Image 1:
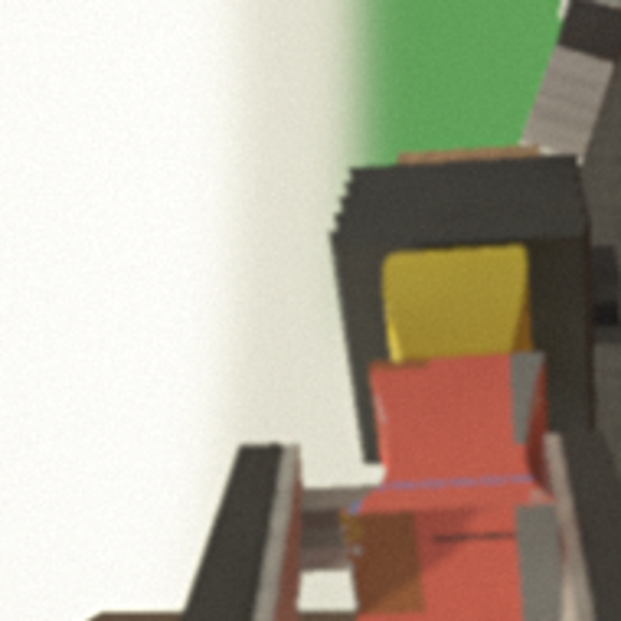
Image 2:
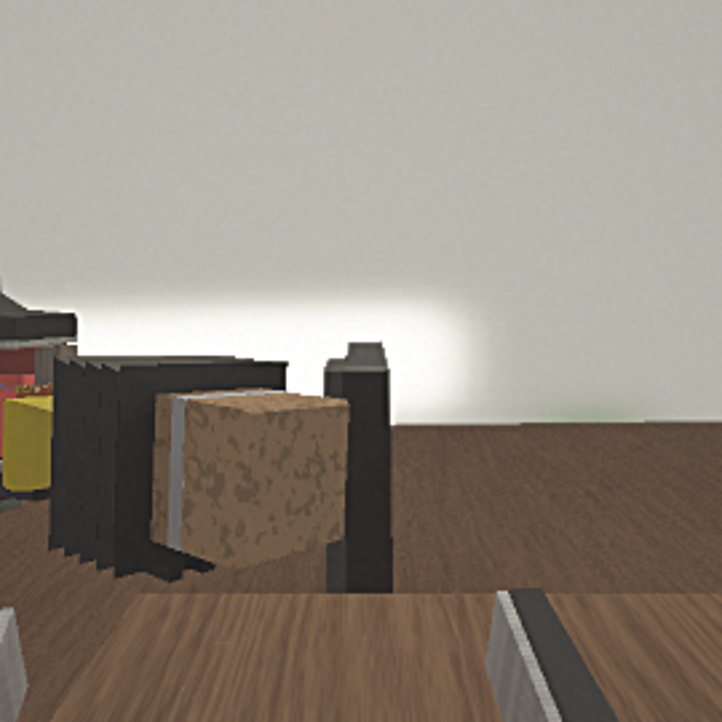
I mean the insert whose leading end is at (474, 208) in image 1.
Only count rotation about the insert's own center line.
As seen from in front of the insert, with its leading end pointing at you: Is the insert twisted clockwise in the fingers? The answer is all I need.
Yes

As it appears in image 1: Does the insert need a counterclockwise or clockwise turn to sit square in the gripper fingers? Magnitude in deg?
Clockwise, 4.9 degrees

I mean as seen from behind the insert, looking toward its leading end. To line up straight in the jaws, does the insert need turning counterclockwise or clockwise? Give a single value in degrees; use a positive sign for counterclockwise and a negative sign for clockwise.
-4.9
